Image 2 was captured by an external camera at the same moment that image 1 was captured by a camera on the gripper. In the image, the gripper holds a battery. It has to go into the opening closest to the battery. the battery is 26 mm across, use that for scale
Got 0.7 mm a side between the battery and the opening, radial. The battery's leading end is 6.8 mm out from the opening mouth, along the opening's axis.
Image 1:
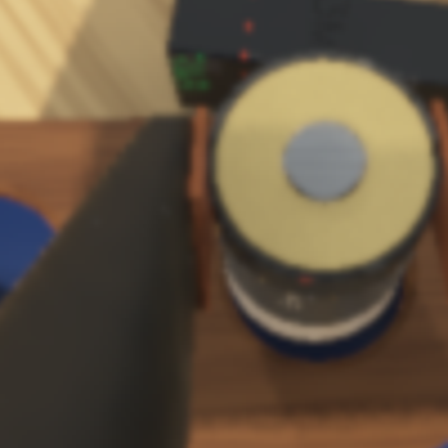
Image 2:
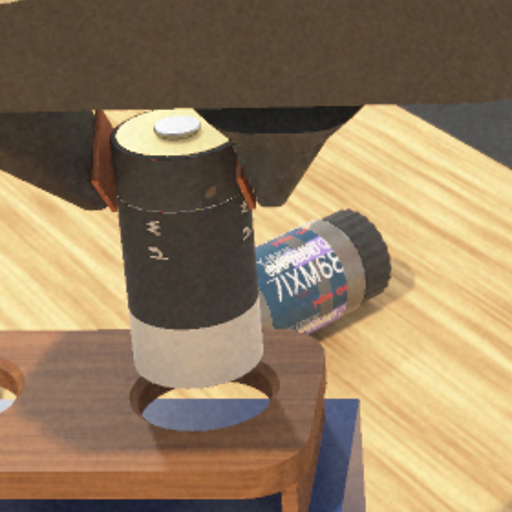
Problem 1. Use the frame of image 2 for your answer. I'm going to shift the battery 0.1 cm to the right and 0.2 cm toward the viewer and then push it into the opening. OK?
Yes. It's already straight, so go ahead.
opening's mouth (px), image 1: [318, 272]
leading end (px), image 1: [313, 252]
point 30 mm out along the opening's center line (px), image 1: [324, 230]
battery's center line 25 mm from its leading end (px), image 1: [318, 214]
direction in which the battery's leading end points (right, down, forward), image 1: [-0.04, 0.35, 0.93]
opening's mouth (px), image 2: [204, 390]
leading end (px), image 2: [199, 356]
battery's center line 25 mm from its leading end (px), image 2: [188, 246]
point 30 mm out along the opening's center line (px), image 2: [192, 258]
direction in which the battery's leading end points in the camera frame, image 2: [0.03, 0.92, 0.39]
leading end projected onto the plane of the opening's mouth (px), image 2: [201, 385]
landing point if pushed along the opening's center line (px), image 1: [312, 261]
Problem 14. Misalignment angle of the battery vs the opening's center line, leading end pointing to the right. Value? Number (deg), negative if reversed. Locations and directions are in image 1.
0.0
